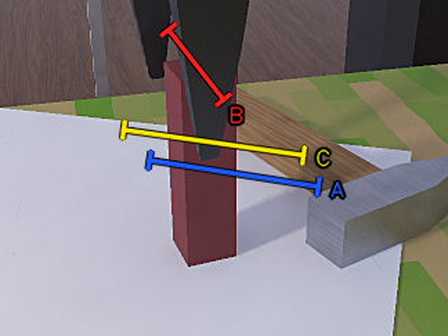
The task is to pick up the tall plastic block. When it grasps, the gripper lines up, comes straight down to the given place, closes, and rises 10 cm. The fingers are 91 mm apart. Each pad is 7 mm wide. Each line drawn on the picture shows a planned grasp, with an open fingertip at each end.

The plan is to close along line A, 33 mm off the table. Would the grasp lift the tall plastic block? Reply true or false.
false
